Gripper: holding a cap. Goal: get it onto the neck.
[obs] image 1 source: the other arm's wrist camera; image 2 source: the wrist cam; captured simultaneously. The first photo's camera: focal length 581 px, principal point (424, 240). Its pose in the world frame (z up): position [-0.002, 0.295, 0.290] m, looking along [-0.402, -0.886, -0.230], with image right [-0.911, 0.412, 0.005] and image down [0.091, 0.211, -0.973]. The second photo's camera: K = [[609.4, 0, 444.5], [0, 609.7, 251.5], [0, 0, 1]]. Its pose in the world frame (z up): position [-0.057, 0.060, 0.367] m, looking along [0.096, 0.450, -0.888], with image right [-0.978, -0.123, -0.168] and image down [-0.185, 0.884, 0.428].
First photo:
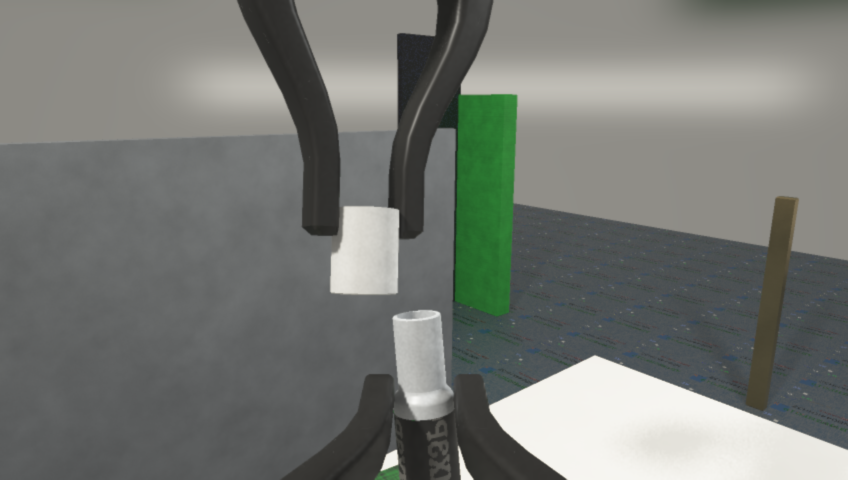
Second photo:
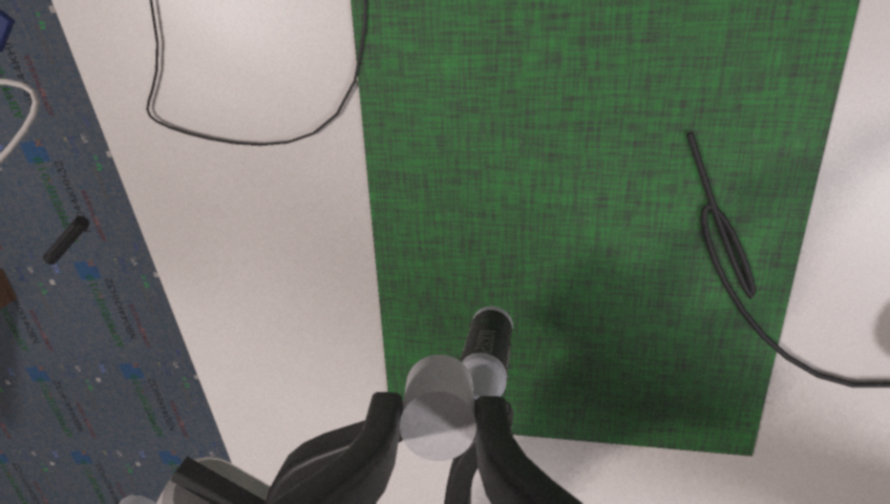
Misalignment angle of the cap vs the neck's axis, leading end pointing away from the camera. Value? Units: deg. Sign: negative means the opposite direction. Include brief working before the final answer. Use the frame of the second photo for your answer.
If it were straight, the cap would be seen about 28° from end-on
It's seen about 25° from end-on
Its back end leans 28 - 25 = 3° closer to the camera, so its leading end points farther from the camera
Final answer: 3
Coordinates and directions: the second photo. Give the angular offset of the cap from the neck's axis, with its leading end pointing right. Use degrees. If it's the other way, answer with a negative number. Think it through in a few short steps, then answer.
Leading end at (439, 385)
20 mm back along its center line: (438, 423)
If it were straight, that would be at (425, 426)
The difference has a component of 11.5 px right
At about 4.45 px/mm, that's 11.5 / 4.45 = 2.6 mm
Its back end leans asin(2.6 / 20) = 7° that way, so its leading end points left
Final answer: -7
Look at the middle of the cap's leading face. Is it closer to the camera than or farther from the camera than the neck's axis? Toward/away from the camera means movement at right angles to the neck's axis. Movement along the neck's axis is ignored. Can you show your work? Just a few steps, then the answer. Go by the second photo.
The second photo: leading end at (439, 385), neck at (473, 415)
The first photo: leading end at (364, 293), neck at (416, 315)
Let g be the gap along the axis, d the offset away from the second photo's camera, and s the offset to the right in the second photo
s ≈ -10.6 mm
In the second photo it looks -5.4 mm out along the axis: 0.5 g + 0.86 d + 0.05 s = -5.4
In the first photo it looks 6.6 mm out along the axis: 0.98 g - 0.18 d + 0.06 s = 6.6
Solving: g = 5.7 mm, d = -9.0 mm
Final answer: closer
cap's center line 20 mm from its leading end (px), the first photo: (365, 215)
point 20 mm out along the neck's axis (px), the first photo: (409, 234)
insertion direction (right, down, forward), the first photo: [0.08, 0.99, 0.06]
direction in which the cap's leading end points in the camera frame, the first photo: [-0.02, 1.00, -0.05]
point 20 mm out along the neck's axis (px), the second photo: (464, 458)
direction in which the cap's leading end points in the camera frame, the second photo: [0.01, -0.22, 0.98]
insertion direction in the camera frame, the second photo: [0.15, -0.25, 0.96]
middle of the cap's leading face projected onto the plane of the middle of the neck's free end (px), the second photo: (443, 375)
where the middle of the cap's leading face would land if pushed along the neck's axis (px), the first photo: (366, 315)
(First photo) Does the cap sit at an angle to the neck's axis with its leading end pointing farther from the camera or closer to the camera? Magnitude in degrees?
closer, 6°
